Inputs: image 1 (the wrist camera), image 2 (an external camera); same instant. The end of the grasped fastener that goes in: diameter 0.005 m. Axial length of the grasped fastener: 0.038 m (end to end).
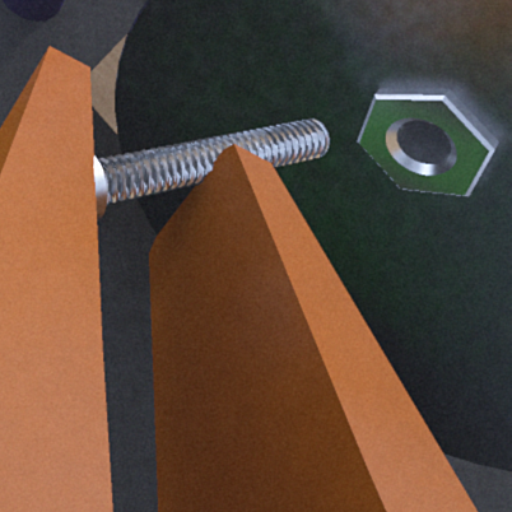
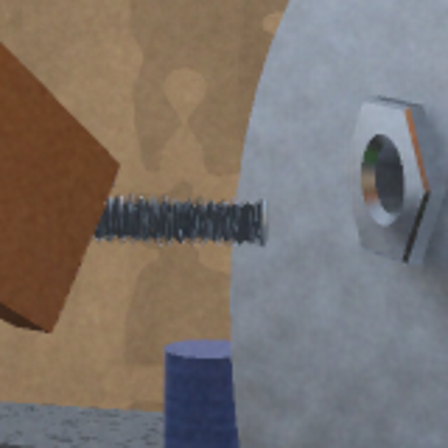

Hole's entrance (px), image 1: (420, 146)
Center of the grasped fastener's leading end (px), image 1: (314, 138)
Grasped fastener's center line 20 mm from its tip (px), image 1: (186, 164)
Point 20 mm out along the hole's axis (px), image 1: (348, 249)
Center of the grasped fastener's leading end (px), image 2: (267, 223)
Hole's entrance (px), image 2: (382, 179)
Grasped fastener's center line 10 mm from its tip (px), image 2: (160, 220)
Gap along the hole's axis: 7 mm
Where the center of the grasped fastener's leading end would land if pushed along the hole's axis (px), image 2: (335, 219)
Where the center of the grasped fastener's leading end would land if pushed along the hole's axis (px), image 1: (340, 107)
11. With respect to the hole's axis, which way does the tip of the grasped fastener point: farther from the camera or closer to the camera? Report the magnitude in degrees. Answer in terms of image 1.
10° farther
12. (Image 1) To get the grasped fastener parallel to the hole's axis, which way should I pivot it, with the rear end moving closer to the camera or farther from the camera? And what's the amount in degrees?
10° farther
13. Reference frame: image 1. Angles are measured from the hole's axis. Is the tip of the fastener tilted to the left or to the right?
The tip is tilted to the right.
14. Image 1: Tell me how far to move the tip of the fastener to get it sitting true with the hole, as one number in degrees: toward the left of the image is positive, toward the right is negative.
25°
